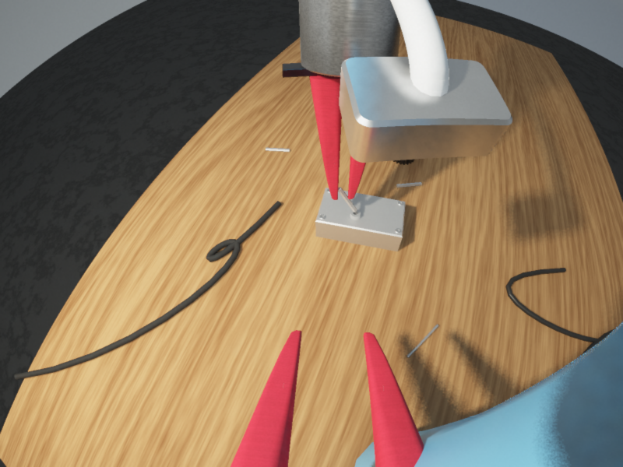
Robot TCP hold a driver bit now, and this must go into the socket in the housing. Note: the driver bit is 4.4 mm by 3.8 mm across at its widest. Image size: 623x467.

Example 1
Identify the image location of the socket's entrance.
(355, 212)
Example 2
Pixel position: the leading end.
(355, 210)
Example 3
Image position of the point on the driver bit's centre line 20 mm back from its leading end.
(345, 197)
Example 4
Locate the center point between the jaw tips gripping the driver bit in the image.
(342, 198)
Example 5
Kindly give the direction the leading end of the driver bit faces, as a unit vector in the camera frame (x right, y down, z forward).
[0.53, 0.57, 0.62]
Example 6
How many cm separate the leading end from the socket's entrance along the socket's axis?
0.48 cm
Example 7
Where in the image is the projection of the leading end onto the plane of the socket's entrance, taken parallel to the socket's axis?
(355, 213)
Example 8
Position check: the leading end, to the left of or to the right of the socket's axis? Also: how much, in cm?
0.04 cm left
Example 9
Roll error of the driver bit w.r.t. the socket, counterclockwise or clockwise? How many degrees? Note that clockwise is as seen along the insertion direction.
Can't tell exactly from this view: somewhere between 18° clockwise and 48° counterclockwise. I'd look again from closer, or from another side.
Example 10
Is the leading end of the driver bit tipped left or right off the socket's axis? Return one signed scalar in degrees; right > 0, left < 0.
32
